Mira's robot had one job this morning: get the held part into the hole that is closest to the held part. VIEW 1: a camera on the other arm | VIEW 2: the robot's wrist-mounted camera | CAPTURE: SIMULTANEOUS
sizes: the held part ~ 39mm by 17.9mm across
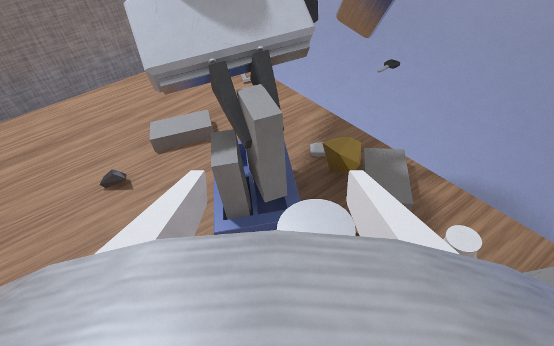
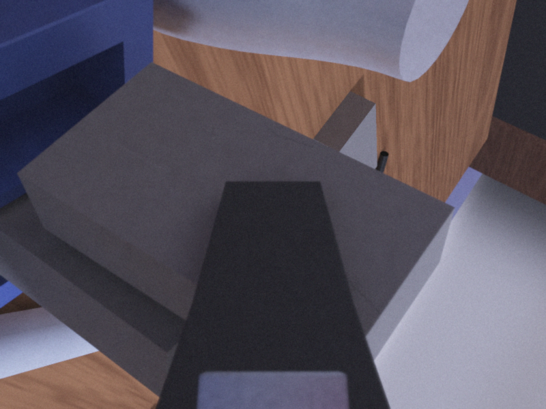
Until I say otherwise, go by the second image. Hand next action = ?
Twist the held part 12.2 degrees clockwise, as seen from its rear end. Then push it straight in.
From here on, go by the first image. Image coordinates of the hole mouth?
[269, 191]
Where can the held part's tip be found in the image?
[267, 181]
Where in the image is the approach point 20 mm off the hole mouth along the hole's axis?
[266, 173]
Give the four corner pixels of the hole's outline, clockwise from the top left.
[252, 175], [279, 171], [287, 209], [257, 214]
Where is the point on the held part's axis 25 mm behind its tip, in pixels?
[264, 157]
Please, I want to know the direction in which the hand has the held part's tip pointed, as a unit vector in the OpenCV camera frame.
[0.06, 0.72, 0.69]
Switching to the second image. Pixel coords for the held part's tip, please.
[98, 143]
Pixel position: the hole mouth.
[52, 121]
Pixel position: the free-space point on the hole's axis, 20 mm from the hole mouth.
[117, 162]
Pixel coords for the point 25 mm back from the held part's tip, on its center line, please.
[187, 193]
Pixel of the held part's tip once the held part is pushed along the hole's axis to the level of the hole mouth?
[58, 119]
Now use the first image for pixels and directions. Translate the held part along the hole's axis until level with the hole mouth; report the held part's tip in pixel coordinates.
[269, 192]
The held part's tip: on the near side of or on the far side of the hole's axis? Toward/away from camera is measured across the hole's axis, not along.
near side
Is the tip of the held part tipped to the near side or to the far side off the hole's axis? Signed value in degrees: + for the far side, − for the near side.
+1.1
